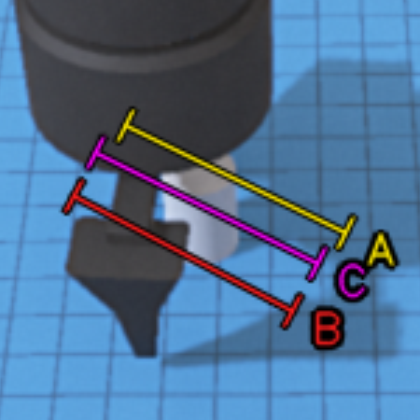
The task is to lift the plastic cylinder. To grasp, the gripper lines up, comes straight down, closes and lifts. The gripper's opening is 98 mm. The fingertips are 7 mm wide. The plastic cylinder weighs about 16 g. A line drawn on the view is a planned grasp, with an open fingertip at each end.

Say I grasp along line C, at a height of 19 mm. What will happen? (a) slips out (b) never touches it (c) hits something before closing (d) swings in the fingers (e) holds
e
